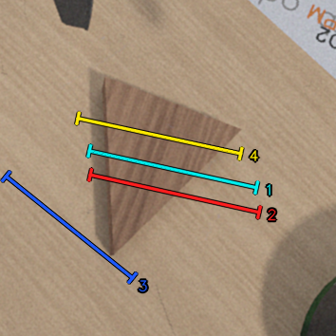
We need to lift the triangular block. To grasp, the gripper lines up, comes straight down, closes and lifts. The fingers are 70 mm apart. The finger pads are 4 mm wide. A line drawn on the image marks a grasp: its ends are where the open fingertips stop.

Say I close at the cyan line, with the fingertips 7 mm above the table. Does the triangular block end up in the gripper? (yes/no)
yes
